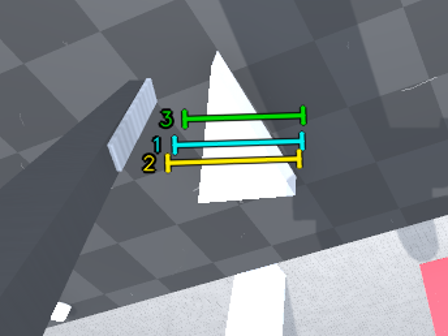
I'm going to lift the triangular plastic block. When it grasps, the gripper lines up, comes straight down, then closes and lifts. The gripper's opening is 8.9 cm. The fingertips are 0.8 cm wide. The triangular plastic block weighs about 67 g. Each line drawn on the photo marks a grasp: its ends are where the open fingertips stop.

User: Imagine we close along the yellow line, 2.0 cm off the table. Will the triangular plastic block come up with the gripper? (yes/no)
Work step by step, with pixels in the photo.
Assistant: Open fingertips: (167, 163) and (299, 158)
Way in: clear.
Between the pads: nothing. They close 0.3 cm short of it.
Answer: no
